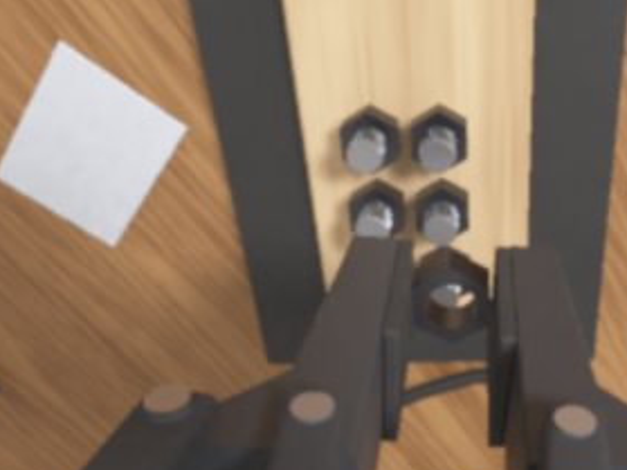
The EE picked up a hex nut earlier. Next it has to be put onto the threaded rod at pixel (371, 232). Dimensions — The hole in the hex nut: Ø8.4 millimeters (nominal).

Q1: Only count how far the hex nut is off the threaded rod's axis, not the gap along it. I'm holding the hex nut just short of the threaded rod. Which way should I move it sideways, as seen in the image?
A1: Left.

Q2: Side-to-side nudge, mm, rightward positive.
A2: -17 mm

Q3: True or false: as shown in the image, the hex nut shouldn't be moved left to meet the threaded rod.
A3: False

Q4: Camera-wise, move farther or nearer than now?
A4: Farther

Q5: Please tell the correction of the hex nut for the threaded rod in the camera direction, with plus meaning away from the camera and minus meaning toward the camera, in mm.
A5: +14 mm
